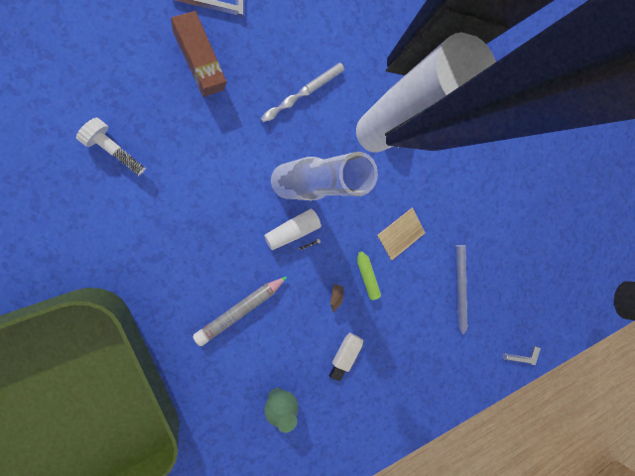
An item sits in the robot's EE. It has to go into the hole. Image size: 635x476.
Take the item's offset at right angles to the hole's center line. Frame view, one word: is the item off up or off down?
up
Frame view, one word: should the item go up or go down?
down
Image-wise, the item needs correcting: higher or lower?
Lower
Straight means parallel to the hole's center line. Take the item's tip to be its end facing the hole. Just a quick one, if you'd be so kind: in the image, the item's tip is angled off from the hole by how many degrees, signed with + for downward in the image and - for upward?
+8°
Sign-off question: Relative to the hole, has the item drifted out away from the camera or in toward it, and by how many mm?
In toward the camera, 11.4 mm
